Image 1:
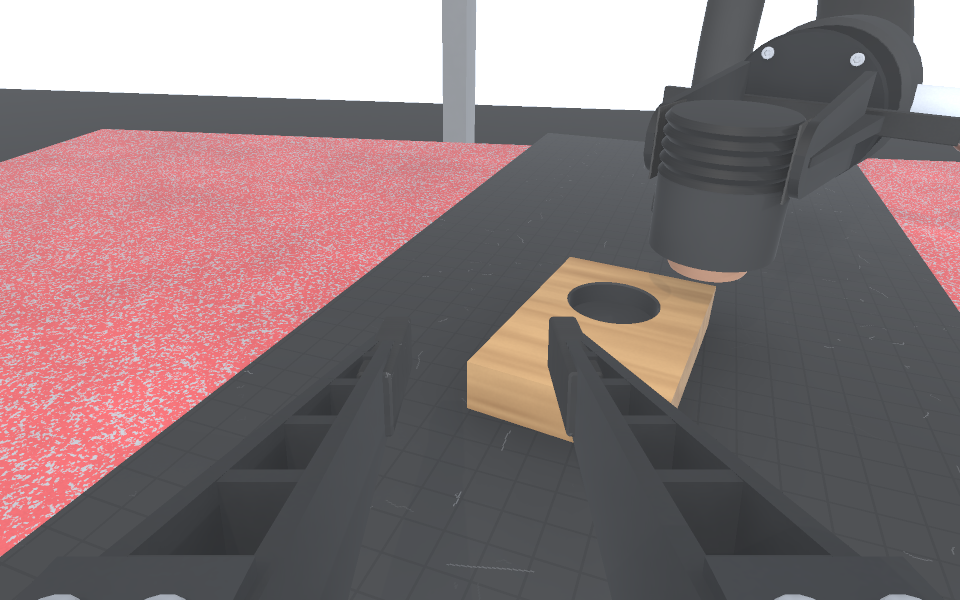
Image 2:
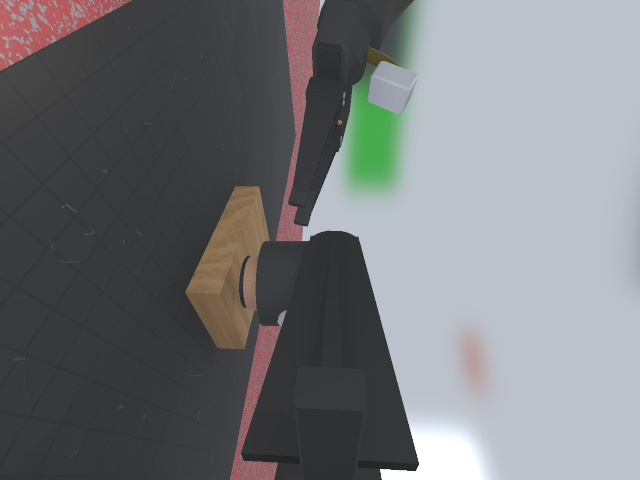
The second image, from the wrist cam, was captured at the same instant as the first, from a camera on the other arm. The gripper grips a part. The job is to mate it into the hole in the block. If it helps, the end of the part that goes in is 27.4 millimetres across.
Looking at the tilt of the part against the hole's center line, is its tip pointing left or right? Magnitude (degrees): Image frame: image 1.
1 degree right

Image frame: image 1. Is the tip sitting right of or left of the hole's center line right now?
right

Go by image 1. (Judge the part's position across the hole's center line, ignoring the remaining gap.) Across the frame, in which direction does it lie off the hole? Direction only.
right

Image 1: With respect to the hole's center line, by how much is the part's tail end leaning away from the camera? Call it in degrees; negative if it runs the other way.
-2

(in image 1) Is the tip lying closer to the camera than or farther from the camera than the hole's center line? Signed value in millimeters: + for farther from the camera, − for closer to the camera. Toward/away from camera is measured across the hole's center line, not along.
17

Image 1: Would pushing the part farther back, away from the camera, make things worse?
Yes
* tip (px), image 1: (706, 265)
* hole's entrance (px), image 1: (613, 301)
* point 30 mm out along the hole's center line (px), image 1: (623, 221)
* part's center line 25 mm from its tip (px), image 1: (719, 198)
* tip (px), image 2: (250, 282)
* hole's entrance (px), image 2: (247, 281)
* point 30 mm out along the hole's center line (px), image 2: (295, 283)
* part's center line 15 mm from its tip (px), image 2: (280, 282)
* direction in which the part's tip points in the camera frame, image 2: [-1.00, 0.00, 0.02]
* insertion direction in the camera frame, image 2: [-1.00, -0.03, 0.05]
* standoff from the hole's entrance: 12 mm
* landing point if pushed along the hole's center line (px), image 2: (227, 281)
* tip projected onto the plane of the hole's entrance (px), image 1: (700, 294)

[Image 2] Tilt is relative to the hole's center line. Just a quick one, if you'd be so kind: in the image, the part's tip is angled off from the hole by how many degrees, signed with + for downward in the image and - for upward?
+2°

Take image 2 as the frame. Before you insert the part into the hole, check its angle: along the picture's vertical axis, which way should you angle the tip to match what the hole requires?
Up
